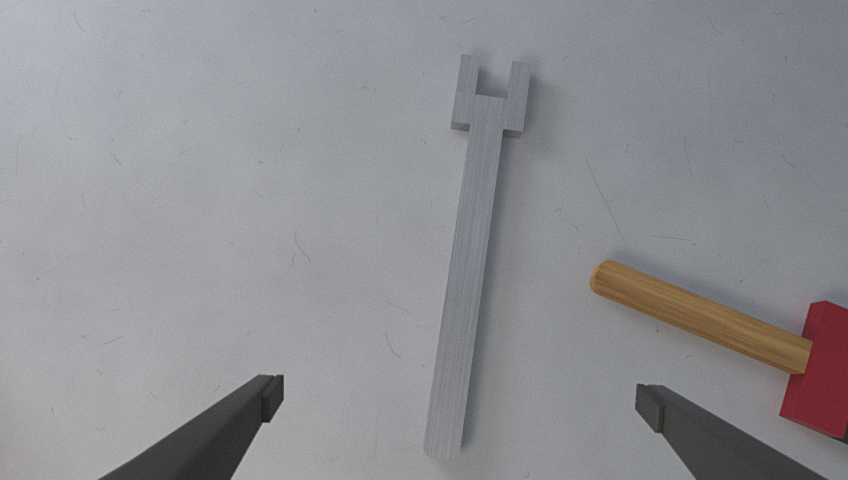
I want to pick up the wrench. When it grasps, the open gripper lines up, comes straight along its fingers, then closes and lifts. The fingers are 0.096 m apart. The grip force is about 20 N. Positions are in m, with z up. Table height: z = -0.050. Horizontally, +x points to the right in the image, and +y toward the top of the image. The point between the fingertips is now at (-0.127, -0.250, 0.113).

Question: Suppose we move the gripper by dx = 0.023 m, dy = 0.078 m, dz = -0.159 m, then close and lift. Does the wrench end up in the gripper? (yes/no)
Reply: yes

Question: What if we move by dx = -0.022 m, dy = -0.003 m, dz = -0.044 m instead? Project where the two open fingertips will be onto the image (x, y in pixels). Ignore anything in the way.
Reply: (247, 394) and (526, 401)

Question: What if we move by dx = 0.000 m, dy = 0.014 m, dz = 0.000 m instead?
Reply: (286, 337) and (630, 345)

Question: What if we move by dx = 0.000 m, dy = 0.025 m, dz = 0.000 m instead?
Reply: (288, 297) and (628, 306)

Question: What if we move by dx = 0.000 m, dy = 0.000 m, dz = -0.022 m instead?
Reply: (300, 386) and (610, 394)

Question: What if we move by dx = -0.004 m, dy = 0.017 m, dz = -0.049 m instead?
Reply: (307, 337) and (574, 344)

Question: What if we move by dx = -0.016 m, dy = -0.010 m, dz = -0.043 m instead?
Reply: (265, 416) and (547, 423)

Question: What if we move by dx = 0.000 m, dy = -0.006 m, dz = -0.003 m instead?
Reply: (285, 408) and (633, 417)
